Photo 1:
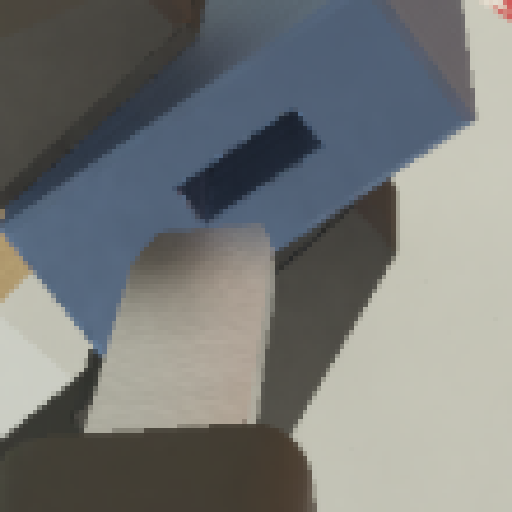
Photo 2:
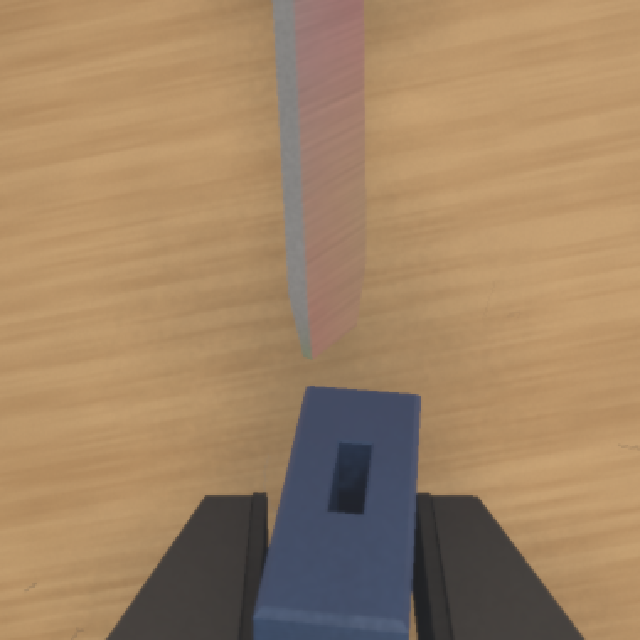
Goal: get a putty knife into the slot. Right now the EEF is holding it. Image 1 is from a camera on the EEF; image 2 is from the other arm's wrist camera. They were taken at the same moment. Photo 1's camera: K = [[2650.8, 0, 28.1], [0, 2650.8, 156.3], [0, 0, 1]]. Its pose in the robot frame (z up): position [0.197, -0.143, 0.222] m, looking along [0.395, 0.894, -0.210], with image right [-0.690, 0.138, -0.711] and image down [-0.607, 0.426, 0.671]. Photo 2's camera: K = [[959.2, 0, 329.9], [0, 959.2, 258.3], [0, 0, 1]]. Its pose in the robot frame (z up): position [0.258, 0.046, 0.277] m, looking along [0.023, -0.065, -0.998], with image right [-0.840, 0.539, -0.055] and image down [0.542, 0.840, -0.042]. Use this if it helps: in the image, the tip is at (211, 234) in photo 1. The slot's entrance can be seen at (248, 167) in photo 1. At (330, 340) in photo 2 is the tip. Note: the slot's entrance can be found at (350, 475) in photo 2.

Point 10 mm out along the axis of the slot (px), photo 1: (244, 211)
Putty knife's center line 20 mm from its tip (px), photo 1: (191, 331)
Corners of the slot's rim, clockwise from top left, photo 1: (176, 188), (293, 109), (322, 146), (205, 224)
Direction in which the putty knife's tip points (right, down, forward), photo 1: [0.14, -0.31, 0.94]
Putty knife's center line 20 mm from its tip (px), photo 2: (325, 169)
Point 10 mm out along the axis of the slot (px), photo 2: (353, 407)
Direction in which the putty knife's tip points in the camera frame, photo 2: [0.03, 0.88, 0.47]
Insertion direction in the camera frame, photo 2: [-0.01, 0.88, 0.48]
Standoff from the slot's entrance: 19.3 mm
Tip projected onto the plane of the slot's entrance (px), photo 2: (328, 477)
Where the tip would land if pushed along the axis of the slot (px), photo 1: (223, 149)
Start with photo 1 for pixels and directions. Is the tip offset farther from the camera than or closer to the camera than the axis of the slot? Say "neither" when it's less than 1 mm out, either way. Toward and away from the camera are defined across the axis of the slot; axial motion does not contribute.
Closer
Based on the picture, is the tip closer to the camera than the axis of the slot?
Yes
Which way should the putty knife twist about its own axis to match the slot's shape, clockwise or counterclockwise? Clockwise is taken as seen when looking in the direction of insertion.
Counterclockwise
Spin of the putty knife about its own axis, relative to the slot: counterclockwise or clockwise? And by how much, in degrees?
30° clockwise
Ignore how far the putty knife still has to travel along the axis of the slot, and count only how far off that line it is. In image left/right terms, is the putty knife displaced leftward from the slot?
Yes
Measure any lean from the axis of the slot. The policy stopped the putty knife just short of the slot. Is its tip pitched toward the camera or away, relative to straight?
Its tip is pitched away from the camera.
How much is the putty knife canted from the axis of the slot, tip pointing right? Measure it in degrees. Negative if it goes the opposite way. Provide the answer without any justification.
+1
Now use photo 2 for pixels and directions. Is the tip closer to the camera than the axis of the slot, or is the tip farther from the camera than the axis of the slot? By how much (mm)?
0.5 mm closer
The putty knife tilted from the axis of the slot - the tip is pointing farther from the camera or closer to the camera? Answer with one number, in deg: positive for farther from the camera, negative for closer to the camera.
-1
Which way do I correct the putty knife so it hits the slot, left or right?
right
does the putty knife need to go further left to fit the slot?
no
